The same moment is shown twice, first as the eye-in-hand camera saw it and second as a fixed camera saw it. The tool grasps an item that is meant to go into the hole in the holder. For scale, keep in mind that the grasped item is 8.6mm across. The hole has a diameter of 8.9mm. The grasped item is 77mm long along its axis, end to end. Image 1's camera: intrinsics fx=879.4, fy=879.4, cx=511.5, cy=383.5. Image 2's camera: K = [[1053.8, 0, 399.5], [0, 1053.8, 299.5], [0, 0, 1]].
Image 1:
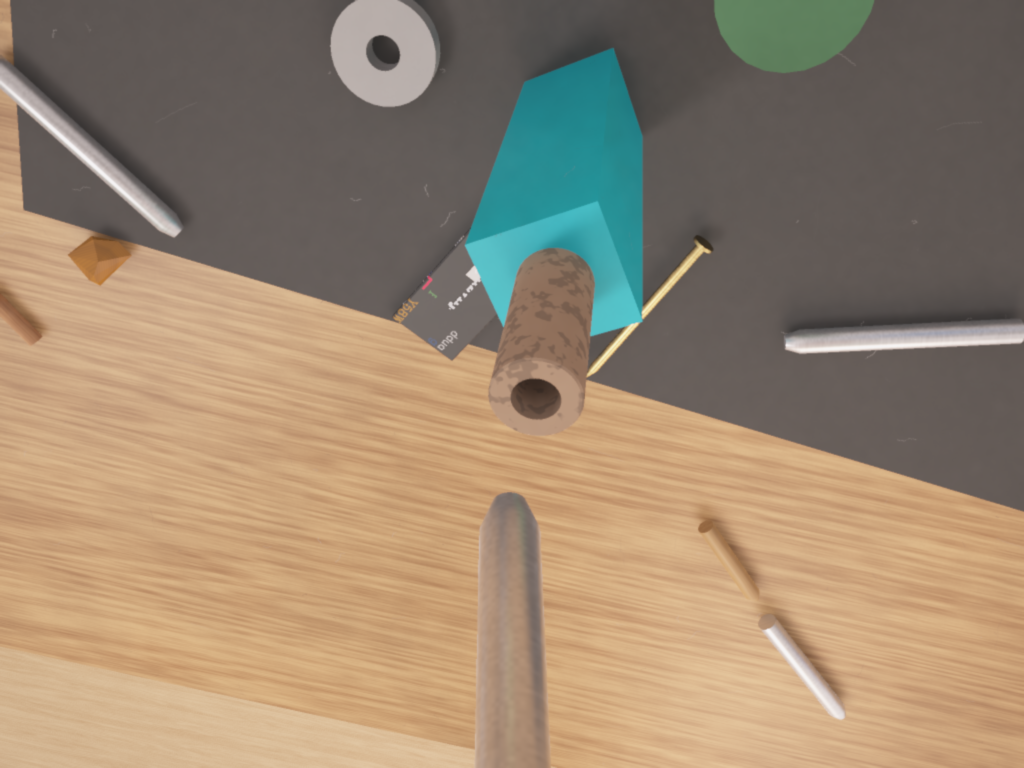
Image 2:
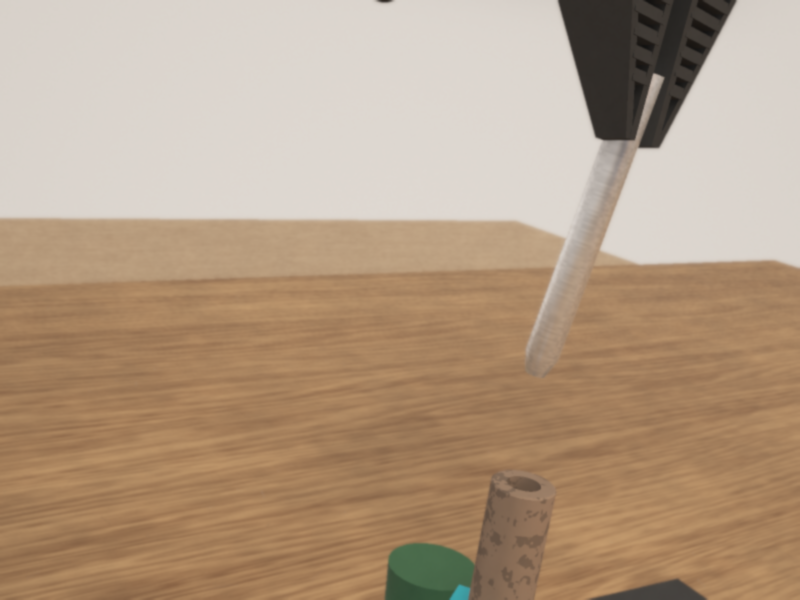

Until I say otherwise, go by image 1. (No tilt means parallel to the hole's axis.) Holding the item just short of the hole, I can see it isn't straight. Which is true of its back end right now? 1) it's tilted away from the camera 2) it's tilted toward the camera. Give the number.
1

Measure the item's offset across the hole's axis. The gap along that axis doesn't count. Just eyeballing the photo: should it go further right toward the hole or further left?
It should go further right.

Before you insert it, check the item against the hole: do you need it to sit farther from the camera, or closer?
Farther

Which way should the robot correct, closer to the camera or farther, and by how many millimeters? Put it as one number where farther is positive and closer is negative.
+2 mm

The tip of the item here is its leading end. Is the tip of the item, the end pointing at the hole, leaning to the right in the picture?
No

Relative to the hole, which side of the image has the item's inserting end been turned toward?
Left
